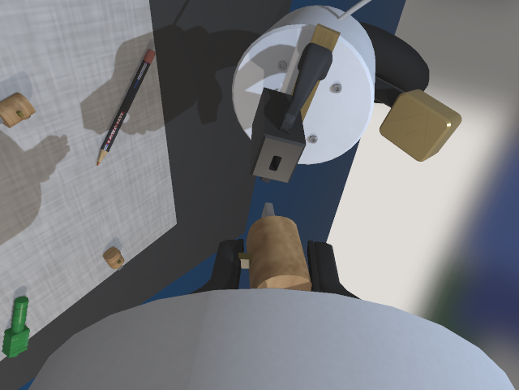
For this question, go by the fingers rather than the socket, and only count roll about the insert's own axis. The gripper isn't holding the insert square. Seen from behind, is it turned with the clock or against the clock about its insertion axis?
It's turned with the clock.
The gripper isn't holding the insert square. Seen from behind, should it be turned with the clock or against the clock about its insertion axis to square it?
It should be turned against the clock.
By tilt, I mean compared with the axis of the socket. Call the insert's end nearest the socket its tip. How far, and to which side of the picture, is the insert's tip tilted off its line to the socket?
6° to the left
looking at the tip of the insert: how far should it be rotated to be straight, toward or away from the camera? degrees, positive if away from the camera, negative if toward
-3°
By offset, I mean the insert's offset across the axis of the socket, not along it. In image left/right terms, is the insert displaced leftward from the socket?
Yes
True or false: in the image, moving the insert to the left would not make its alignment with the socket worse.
False
